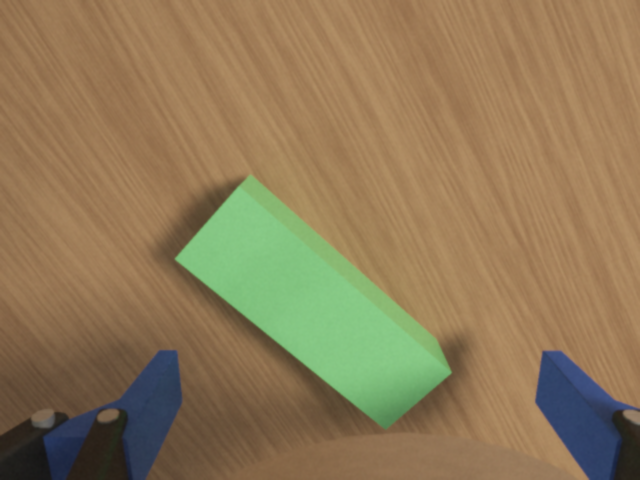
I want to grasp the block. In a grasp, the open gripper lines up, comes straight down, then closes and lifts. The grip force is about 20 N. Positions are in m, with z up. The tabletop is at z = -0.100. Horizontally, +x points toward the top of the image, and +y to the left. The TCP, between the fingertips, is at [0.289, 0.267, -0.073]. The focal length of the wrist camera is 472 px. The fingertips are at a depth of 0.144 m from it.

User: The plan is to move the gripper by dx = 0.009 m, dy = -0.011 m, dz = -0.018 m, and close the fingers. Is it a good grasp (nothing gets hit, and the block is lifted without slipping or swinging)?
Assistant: Yes
